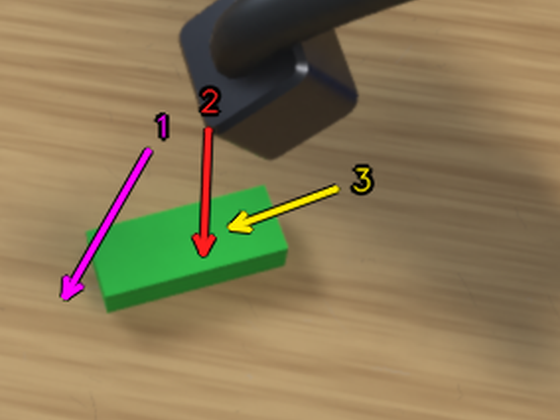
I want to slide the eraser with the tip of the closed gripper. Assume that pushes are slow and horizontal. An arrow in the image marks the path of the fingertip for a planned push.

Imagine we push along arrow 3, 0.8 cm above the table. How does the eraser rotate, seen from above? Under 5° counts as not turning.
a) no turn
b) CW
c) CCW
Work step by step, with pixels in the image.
The push goes from (335, 189) to (231, 227).
In the image, it goes mostly left.
The center of mass is at (186, 248).
The push's line passes through the center of mass.
Pushing left, through the center of mass, slides it with almost no turn.
Answer: a
